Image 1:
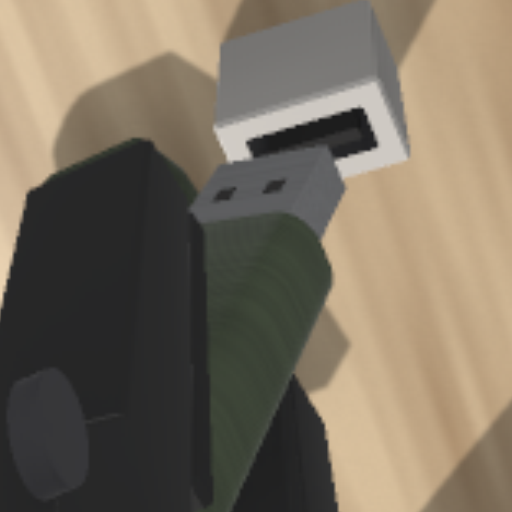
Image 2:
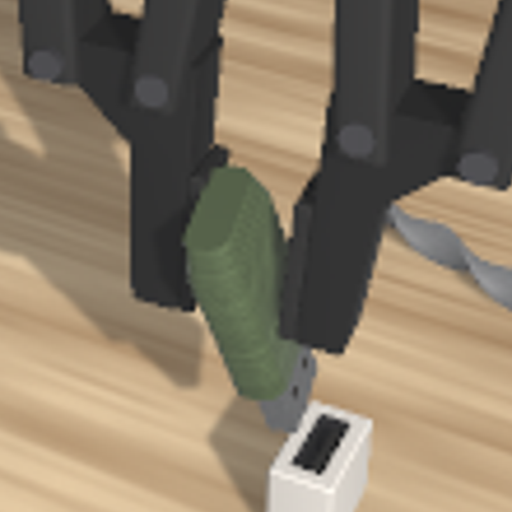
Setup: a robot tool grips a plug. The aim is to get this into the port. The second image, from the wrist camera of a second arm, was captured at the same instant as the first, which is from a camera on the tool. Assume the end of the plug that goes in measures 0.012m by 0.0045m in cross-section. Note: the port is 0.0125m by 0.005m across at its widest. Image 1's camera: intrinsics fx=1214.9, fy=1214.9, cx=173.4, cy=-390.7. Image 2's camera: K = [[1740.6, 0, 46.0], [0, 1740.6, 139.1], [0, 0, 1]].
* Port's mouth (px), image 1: (312, 143)
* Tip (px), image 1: (281, 175)
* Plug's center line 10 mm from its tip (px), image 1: (241, 245)
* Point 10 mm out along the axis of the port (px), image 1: (314, 217)
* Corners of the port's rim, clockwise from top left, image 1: (244, 140), (362, 105), (380, 147), (262, 181)
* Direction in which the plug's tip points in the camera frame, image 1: [0.42, -0.18, 0.89]
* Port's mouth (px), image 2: (321, 443)
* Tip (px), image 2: (294, 398)
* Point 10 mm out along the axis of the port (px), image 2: (325, 392)
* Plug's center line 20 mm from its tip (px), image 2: (261, 315)
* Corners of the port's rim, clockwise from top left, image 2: (320, 413), (351, 423), (322, 475), (289, 464)
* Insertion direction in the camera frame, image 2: [0.03, 0.84, 0.54]
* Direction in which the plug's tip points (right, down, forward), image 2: [0.32, 0.68, 0.66]
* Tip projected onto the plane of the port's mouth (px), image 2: (291, 442)
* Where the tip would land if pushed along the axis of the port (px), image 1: (281, 115)
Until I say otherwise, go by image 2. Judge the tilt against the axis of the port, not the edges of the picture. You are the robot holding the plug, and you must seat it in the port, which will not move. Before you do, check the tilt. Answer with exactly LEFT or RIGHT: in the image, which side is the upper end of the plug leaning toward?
LEFT
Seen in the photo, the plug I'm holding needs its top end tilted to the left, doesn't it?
No
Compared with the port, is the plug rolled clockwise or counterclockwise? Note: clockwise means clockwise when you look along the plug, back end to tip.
Counterclockwise
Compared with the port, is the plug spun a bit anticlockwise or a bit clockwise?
anticlockwise
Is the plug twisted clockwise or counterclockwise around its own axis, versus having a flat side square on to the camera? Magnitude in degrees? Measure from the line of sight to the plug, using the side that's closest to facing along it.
33 degrees clockwise
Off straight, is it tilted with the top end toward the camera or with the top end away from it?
Top toward
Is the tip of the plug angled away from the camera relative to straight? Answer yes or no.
yes
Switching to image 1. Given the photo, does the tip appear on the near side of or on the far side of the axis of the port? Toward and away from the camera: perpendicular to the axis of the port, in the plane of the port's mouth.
Near side
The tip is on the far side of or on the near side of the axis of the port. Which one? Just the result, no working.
Near side
